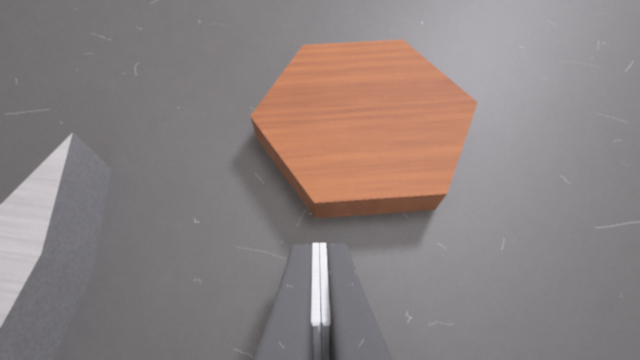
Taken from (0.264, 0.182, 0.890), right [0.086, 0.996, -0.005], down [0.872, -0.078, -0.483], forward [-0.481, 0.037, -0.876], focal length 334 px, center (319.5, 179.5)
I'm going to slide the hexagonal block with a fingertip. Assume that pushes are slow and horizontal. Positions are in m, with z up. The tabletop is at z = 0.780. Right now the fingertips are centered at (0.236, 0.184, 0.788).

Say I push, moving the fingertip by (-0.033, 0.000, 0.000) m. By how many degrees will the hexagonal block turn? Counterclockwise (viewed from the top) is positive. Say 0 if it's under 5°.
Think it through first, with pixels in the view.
The push goes from (319, 262) to (312, 170).
In the view, it goes mostly up.
The center of mass is at (363, 120).
The push's line passes left of the center of mass.
Pushing up, left of the center of mass, turns it clockwise.
Answer: -12
